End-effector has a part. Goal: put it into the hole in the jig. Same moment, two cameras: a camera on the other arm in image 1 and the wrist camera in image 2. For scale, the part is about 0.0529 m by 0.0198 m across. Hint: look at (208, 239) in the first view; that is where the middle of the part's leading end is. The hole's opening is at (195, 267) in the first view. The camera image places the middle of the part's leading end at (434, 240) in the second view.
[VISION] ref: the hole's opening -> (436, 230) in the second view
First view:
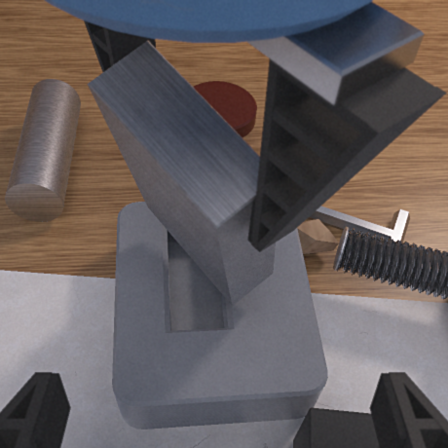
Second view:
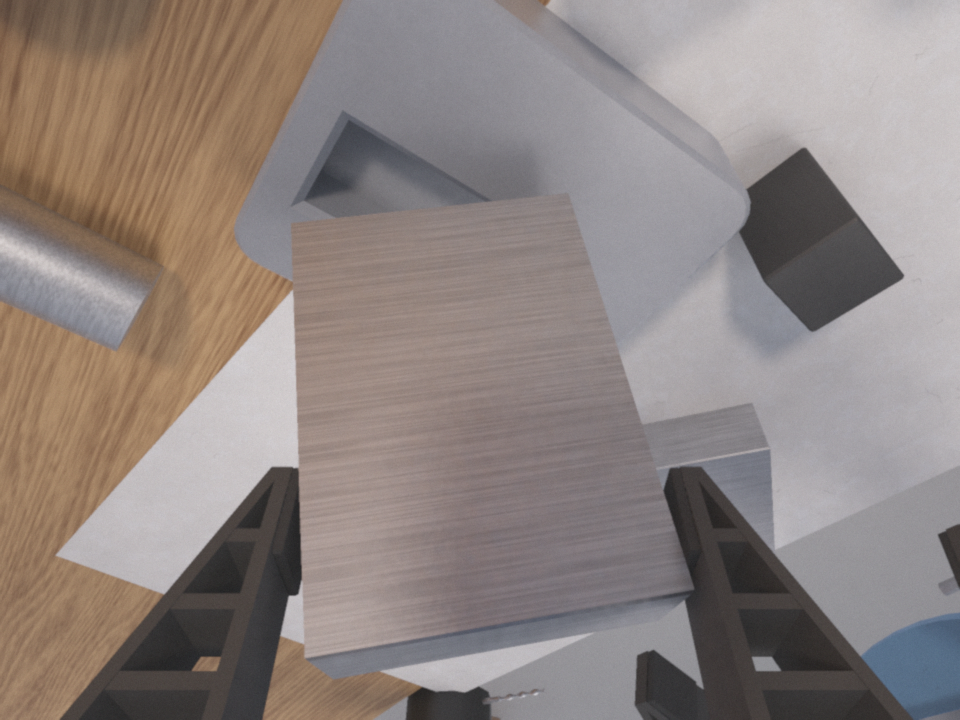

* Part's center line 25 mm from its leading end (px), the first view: (202, 213)
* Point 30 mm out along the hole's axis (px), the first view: (195, 218)
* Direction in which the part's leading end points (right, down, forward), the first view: [0.07, 0.26, 0.96]
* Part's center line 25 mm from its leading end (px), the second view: (452, 343)
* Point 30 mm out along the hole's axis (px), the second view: (428, 314)
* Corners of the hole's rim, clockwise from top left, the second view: (347, 123), (564, 254), (509, 316), (301, 205)
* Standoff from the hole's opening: 14 mm
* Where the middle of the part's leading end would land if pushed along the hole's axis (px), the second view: (438, 206)
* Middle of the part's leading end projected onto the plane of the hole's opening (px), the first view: (208, 260)

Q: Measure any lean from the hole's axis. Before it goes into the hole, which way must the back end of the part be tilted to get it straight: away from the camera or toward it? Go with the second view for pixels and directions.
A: The back end must be tilted 15.1° toward the camera.

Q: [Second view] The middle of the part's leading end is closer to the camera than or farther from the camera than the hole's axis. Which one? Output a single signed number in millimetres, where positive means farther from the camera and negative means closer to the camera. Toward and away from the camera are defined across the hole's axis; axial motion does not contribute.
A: -6

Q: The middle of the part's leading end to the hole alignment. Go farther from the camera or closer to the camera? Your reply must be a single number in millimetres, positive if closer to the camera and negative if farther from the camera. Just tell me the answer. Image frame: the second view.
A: -6

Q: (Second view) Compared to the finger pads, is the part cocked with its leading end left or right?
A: Left

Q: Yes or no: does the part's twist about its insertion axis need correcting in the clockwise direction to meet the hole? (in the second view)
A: Yes

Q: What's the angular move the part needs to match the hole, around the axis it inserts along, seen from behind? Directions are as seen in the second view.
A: 34.1 degrees clockwise

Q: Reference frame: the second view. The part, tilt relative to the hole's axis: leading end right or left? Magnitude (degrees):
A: 11.8° left

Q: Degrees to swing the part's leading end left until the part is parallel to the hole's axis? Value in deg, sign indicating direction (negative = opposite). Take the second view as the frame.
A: -11.8
